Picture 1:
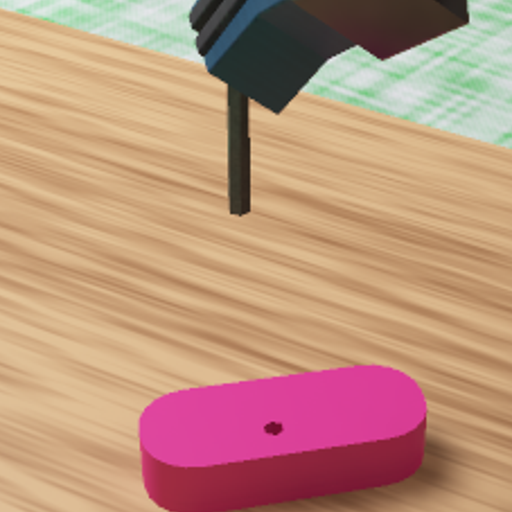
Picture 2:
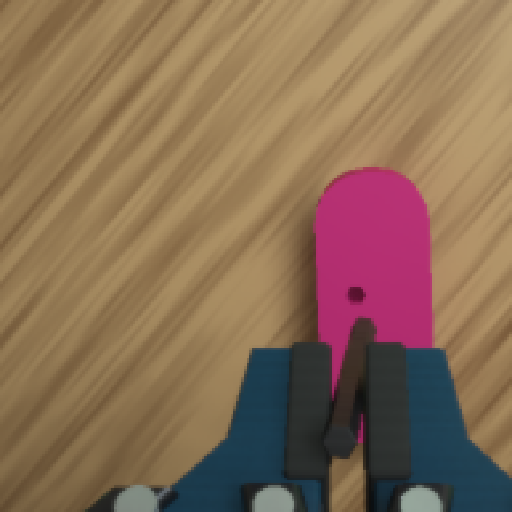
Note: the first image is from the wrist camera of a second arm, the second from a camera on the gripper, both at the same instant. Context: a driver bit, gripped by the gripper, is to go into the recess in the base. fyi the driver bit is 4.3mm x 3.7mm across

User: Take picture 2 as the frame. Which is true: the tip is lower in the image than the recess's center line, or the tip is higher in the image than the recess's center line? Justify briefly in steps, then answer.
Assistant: Tip at (364, 328), recess at (355, 295)
Gap along the axis ≈ 52.5 mm
Pushed straight in, it lands at (360, 269)
Its miss has a component of 25.8 px up in the image
Scale that way ≈ 4.53 px/mm
Offset = 25.8 / 4.53 = 5.7 mm
Final answer: Higher

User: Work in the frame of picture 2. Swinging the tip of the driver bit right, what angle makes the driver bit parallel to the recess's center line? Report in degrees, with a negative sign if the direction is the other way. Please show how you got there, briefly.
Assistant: Tip at (364, 328)
50 mm back along its center line: (340, 435)
If it were straight, that would be at (370, 433)
The difference has a component of 30.1 px left
At about 8.63 px/mm, that's 30.1 / 8.63 = 3.5 mm
Its back end leans asin(3.5 / 50) = 4° that way, so its tip points right
Final answer: -4

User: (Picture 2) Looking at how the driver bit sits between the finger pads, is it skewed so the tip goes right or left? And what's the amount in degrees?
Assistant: Right, 4°

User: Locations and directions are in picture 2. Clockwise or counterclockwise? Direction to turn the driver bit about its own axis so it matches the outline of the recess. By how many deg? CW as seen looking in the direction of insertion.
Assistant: Unclear from this view: somewhere between 3° clockwise and 29° counterclockwise. A closer look or another angle would help.

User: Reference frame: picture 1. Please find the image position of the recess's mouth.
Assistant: (273, 428)

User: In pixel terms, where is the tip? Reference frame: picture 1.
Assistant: (239, 210)

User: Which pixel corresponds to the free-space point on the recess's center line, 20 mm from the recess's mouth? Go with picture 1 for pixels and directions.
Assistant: (272, 351)

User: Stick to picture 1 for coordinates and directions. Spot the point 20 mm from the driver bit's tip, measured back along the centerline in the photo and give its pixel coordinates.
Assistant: (238, 117)

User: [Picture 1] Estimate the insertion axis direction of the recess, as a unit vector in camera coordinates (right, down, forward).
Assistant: [-0.06, 0.81, 0.58]

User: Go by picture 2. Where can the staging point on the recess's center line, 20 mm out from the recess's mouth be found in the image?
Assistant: (356, 316)

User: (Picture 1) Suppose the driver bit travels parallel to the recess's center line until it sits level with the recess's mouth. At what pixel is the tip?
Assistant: (245, 428)
